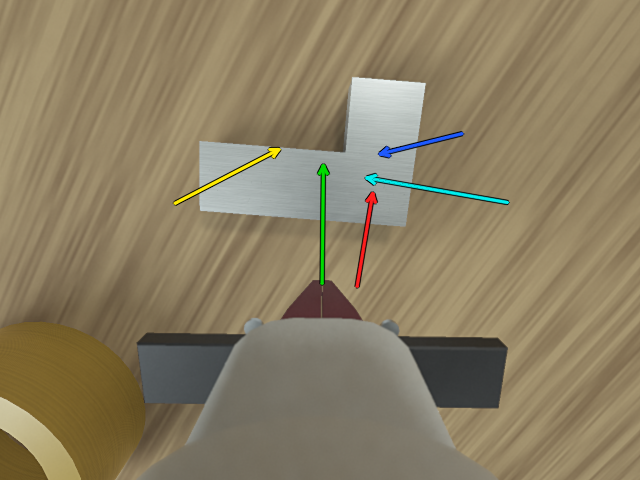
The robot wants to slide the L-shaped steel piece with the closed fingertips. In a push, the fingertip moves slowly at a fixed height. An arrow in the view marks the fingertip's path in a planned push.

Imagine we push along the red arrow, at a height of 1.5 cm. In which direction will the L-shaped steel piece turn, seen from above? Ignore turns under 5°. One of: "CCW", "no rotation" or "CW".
CCW

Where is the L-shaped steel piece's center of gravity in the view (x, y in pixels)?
(323, 169)
